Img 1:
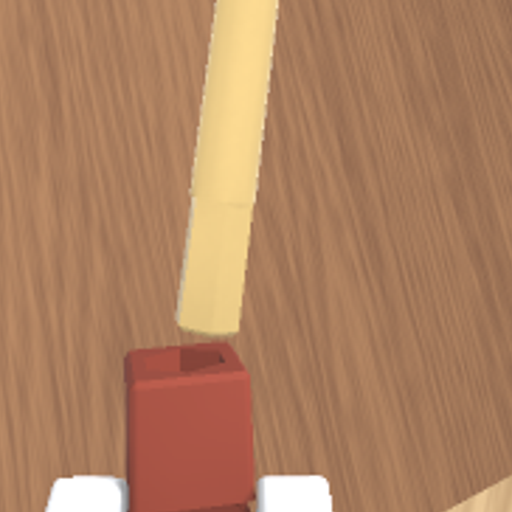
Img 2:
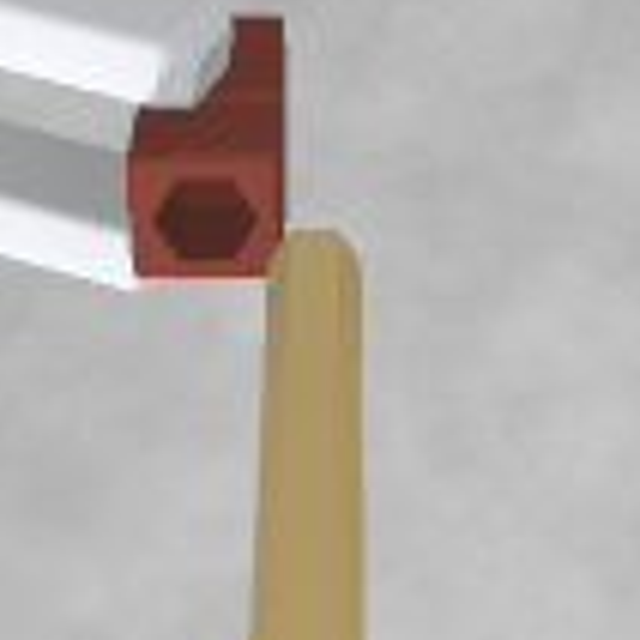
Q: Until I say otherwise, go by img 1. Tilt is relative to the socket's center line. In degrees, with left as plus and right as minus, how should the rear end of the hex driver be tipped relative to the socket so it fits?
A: +10°

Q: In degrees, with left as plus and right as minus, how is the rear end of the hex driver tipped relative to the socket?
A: -10°

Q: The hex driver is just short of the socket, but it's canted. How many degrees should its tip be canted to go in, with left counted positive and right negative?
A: -10°

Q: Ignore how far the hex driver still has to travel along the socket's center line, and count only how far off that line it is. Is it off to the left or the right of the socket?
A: right

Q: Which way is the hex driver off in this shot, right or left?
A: It's off to the right.

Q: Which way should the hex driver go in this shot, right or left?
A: It should go left.

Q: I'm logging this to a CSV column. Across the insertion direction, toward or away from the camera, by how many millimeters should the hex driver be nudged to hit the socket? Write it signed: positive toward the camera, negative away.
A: 7

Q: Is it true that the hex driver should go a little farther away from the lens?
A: No
